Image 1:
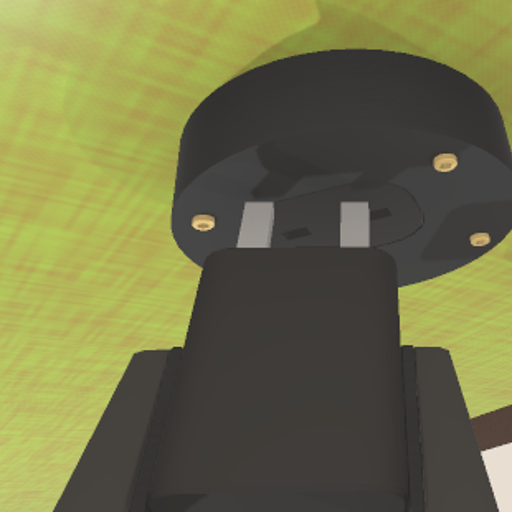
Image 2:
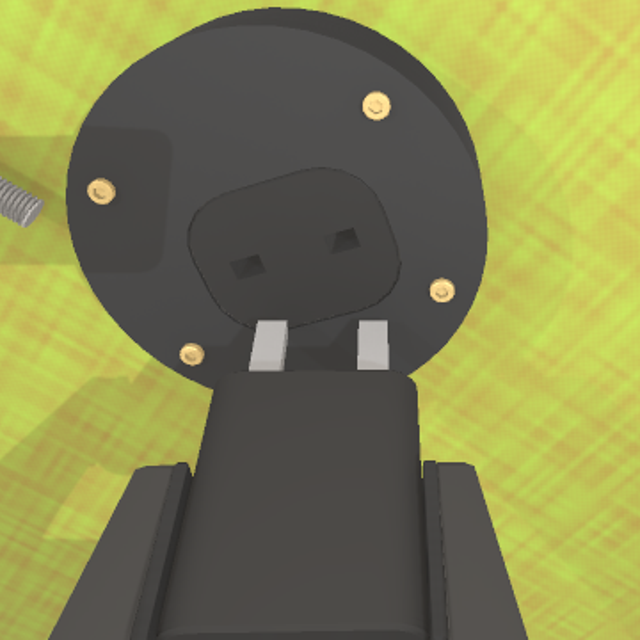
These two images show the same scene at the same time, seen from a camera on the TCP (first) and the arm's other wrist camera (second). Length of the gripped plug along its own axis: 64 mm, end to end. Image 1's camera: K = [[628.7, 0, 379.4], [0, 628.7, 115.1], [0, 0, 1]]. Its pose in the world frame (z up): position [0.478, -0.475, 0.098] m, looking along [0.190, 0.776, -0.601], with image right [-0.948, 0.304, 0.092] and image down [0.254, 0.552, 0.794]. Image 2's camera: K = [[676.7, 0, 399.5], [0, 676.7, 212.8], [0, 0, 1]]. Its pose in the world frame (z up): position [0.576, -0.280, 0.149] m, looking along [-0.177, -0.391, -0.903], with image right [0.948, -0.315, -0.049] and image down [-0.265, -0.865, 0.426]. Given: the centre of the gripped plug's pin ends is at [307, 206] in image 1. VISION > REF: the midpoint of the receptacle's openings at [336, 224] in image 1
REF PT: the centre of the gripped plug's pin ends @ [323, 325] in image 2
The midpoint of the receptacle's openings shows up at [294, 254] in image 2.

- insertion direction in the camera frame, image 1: [-0.09, -0.79, 0.60]
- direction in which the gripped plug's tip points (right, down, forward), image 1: [-0.02, -0.63, 0.78]
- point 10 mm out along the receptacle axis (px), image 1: [338, 260]
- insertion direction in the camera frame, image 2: [0.05, -0.43, 0.90]
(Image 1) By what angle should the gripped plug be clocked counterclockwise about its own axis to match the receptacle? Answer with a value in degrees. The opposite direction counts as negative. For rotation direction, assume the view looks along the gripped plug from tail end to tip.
20
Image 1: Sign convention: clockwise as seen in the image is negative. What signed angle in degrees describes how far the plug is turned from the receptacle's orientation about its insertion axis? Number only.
-20
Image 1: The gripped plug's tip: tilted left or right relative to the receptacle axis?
right
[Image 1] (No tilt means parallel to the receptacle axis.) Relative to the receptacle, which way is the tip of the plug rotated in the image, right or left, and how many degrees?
Right, 5 degrees
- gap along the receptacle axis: 3.2 mm
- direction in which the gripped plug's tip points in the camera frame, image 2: [-0.02, -0.63, 0.78]
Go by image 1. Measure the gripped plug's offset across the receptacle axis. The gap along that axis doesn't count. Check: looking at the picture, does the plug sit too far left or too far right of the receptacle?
Too far left
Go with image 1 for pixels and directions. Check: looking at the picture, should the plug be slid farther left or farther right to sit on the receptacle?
Farther right
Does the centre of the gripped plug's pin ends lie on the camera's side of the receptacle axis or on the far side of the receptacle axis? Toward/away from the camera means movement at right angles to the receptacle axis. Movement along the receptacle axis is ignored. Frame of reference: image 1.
camera's side
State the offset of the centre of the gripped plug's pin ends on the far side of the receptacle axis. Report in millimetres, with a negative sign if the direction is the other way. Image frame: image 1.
-15.6
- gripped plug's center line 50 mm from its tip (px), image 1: [288, 423]
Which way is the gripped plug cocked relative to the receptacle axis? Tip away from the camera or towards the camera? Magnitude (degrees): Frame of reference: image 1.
away, 14°
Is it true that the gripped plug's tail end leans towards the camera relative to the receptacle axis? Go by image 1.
yes
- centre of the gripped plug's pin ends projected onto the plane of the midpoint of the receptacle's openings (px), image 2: [325, 317]
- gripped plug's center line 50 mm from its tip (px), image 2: [303, 557]
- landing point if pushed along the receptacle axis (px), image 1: [307, 194]
